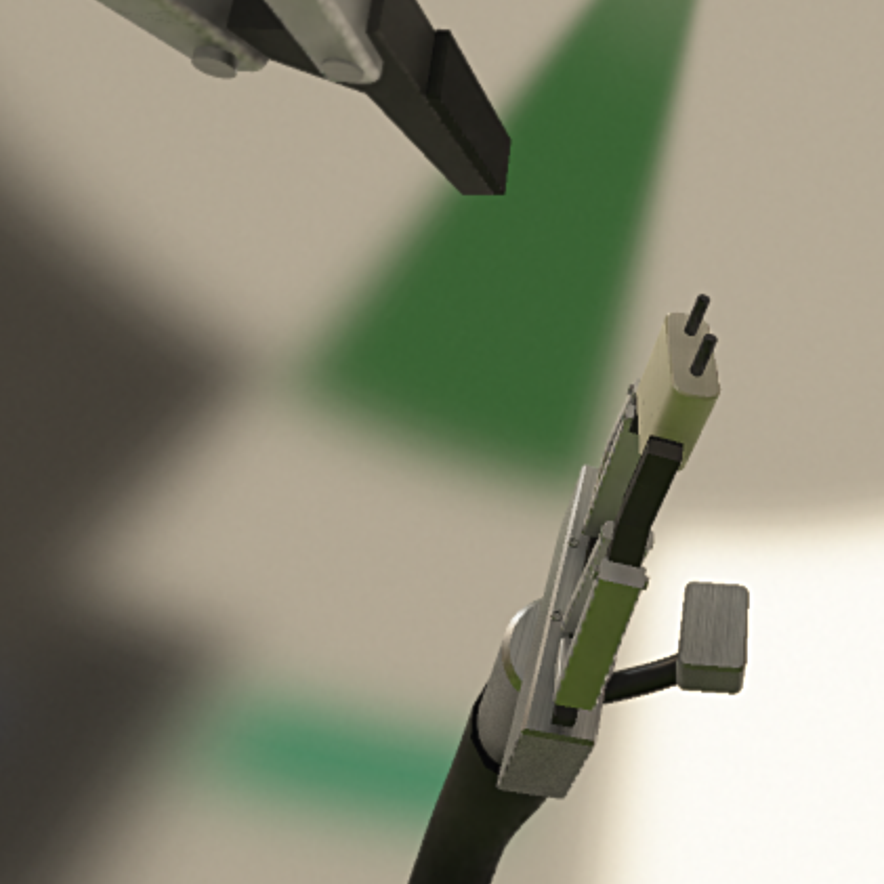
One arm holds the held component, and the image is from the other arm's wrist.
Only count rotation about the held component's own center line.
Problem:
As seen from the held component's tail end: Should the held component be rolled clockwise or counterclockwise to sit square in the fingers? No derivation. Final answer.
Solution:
Counterclockwise
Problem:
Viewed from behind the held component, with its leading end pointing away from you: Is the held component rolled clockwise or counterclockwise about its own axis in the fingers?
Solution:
Clockwise
